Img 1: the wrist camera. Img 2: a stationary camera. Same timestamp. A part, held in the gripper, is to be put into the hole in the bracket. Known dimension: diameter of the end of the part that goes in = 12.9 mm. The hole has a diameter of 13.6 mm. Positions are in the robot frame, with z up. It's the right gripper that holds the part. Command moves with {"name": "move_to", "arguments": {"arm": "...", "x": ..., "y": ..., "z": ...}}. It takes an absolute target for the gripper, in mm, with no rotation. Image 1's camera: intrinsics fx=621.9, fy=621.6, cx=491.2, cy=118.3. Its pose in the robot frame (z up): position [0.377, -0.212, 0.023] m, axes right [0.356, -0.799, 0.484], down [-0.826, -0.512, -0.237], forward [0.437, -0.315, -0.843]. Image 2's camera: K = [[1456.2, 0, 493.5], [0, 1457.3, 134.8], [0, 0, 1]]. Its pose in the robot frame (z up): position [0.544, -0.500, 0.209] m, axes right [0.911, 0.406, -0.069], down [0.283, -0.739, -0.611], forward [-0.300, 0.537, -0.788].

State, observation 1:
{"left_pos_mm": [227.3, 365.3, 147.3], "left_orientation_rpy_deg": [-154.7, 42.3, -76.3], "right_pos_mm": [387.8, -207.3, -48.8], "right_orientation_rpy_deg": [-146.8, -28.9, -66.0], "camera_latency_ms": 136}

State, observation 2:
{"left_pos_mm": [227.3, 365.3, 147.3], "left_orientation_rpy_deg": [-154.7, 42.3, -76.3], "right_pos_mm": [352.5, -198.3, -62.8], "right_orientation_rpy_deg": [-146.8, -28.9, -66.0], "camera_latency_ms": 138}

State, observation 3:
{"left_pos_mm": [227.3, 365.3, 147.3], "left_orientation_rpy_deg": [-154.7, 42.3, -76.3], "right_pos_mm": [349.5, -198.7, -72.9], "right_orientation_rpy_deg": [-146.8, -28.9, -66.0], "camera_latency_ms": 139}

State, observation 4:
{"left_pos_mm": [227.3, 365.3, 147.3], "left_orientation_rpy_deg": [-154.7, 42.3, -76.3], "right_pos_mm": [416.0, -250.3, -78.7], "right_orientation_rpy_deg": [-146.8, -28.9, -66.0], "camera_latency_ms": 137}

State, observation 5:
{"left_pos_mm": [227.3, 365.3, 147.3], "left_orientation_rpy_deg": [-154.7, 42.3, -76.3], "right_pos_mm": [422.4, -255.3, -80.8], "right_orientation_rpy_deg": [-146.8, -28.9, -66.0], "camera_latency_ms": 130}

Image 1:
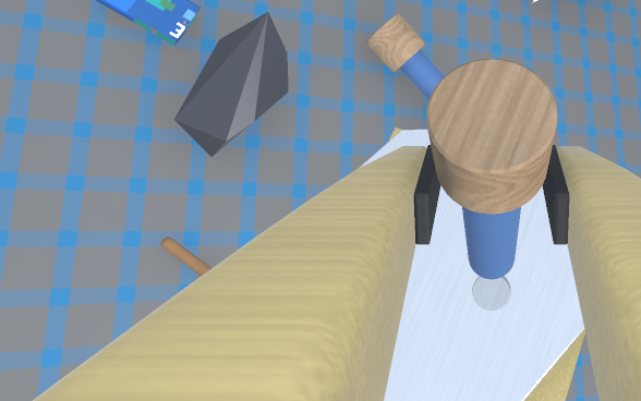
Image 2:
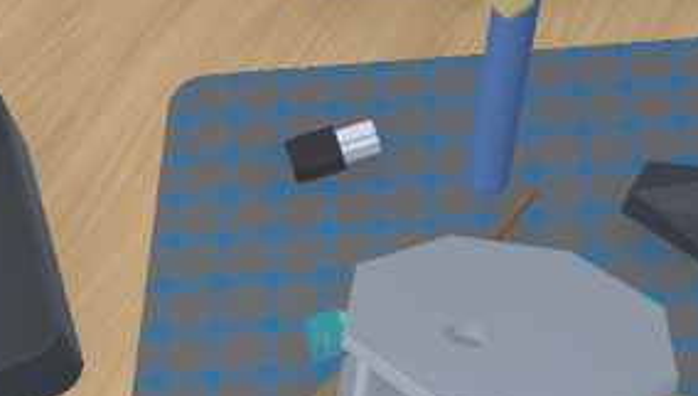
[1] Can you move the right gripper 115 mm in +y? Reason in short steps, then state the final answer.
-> Now at [422.4, -255.3, -80.8]
Move by [0.0, 115.0, 0.0]
x: 422.4 + 0.0 = 422.4
y: -255.3 + 115.0 = -140.3
z: -80.8 + 0.0 = -80.8
Answer: {"name": "move_to", "arguments": {"arm": "right", "x": 422.4, "y": -140.3, "z": -80.8}}

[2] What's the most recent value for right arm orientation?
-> [-146.8, -28.9, -66.0]
